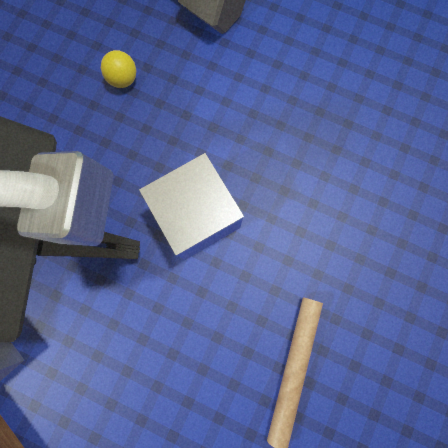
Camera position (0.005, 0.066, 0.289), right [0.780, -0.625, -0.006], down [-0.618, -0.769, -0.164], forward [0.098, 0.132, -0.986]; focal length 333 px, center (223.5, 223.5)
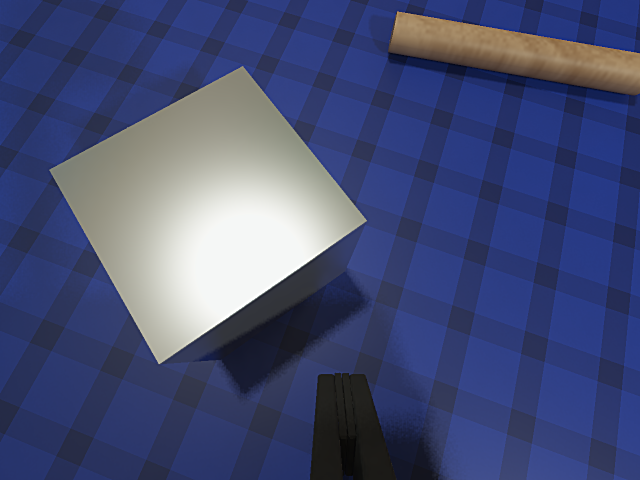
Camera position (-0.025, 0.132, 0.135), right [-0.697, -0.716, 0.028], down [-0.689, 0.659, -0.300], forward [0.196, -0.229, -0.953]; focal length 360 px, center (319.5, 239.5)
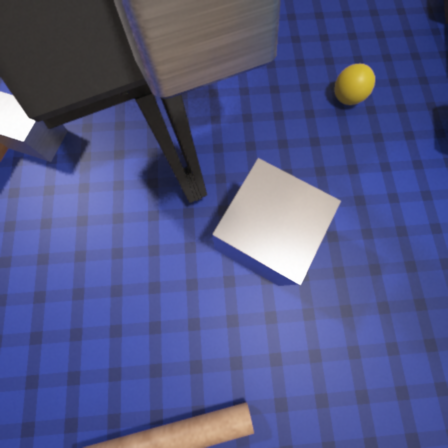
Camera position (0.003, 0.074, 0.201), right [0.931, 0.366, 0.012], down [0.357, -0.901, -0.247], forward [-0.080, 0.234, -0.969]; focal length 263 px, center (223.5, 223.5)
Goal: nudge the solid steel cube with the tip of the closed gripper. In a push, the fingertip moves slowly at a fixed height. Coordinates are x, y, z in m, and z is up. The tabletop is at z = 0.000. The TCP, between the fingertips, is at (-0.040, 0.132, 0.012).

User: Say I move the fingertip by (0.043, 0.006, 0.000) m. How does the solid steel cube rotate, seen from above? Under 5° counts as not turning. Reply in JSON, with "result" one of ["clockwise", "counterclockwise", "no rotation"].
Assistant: {"result": "clockwise"}

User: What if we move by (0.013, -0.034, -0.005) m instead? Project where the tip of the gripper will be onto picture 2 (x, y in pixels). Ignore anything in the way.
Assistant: (380, 291)

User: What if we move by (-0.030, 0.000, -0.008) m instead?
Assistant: (403, 459)

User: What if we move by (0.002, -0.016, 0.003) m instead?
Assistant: (372, 350)

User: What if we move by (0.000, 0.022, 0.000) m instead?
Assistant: (290, 444)
